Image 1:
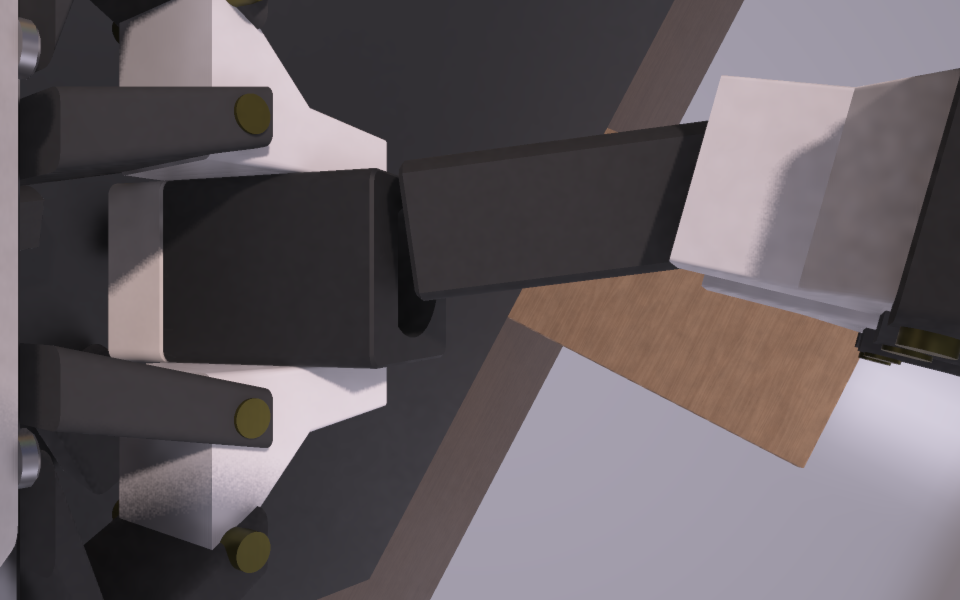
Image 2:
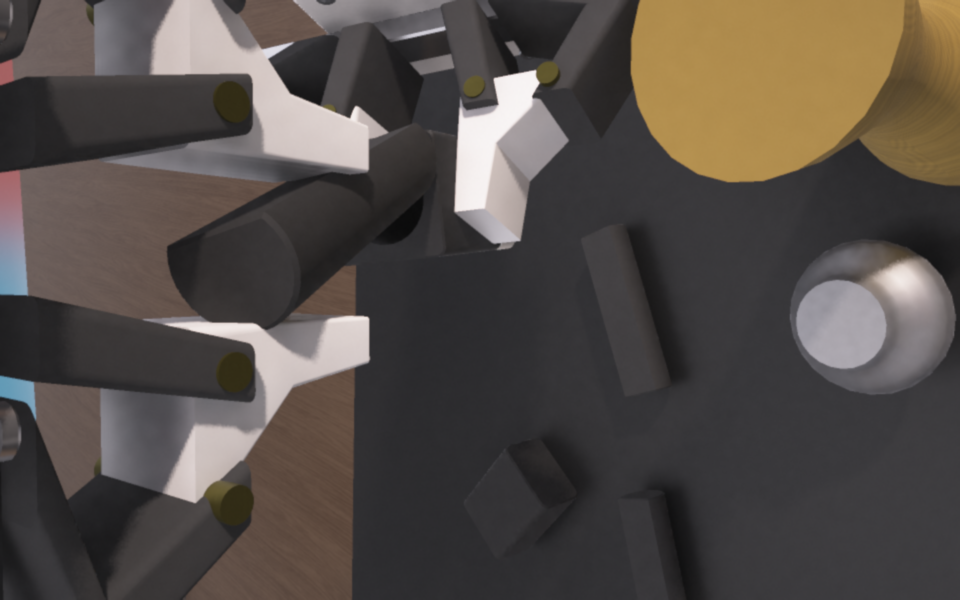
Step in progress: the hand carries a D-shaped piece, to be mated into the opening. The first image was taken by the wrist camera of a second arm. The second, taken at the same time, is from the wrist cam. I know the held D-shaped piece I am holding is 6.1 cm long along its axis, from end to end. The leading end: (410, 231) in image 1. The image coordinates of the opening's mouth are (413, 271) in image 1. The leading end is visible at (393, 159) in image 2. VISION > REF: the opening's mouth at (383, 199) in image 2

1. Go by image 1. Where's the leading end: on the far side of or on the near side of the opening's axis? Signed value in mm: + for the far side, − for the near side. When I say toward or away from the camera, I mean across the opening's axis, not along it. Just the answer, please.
-6.7
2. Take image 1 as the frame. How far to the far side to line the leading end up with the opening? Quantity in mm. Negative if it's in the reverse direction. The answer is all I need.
6.7
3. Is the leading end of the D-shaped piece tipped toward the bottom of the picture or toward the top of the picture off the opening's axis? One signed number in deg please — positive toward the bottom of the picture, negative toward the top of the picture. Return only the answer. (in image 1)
6
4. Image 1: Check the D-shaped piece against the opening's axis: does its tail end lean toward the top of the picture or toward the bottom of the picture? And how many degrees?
6° up
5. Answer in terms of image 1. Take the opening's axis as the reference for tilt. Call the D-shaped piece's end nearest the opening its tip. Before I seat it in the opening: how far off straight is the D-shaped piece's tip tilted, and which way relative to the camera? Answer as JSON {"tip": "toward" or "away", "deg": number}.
{"tip": "toward", "deg": 17}
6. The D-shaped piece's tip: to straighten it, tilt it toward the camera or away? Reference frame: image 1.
Away, by 17°.
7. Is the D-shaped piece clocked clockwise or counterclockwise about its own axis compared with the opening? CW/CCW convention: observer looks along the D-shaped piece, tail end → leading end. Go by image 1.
Counterclockwise
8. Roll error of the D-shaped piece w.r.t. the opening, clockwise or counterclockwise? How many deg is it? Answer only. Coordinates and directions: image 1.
10° counterclockwise
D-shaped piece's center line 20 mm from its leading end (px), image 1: (573, 210)
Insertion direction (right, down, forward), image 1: [-0.95, 0.00, 0.33]
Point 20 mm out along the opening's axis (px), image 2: (325, 198)
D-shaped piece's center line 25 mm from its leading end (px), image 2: (344, 192)
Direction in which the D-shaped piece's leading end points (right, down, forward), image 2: [0.22, -0.37, 0.90]
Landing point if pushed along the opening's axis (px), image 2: (399, 160)
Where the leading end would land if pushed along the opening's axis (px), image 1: (391, 232)
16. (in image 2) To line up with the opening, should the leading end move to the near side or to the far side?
Far side
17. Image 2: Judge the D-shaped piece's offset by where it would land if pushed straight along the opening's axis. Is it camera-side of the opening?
Yes.
